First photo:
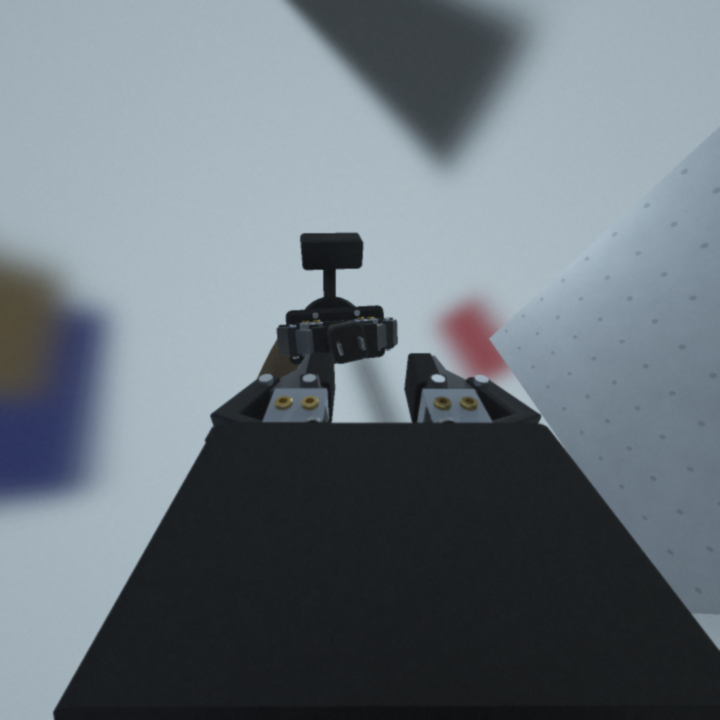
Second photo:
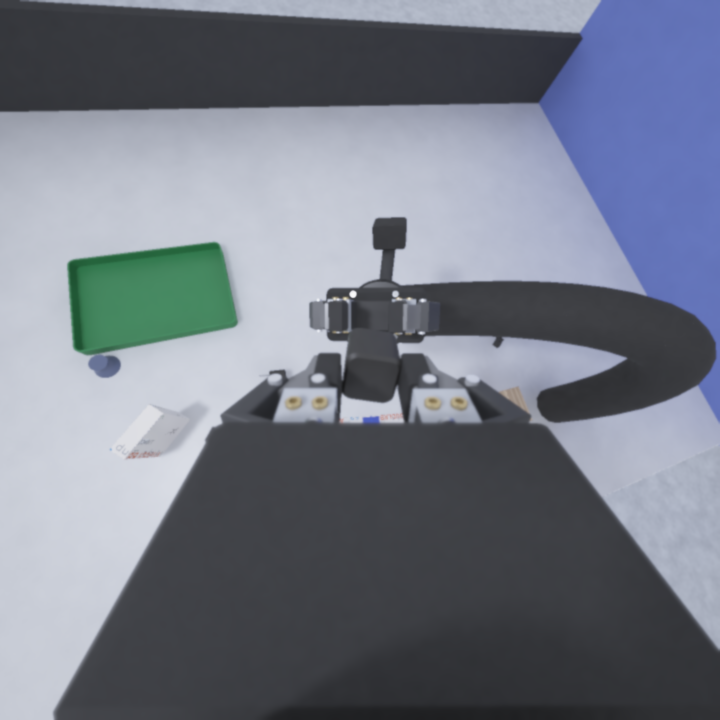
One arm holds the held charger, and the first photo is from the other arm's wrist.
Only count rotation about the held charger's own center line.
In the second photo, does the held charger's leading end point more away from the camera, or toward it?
Away
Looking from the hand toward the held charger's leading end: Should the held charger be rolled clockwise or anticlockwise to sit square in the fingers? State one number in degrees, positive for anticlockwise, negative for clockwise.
8
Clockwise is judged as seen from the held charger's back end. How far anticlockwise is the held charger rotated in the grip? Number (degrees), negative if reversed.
-8
